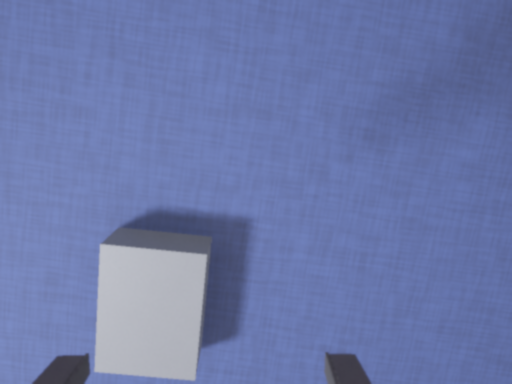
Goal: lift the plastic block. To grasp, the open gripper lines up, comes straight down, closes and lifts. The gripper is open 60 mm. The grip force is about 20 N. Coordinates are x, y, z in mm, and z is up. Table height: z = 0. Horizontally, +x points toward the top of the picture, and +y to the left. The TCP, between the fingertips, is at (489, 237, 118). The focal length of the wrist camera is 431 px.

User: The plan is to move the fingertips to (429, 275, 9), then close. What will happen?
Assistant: It's held firmly, and lifts cleanly.

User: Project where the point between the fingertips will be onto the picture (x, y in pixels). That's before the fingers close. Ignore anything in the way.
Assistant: (158, 344)

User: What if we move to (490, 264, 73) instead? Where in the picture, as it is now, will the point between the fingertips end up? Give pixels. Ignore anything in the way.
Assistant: (146, 287)

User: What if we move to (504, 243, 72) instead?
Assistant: (202, 247)

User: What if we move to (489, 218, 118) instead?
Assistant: (282, 361)
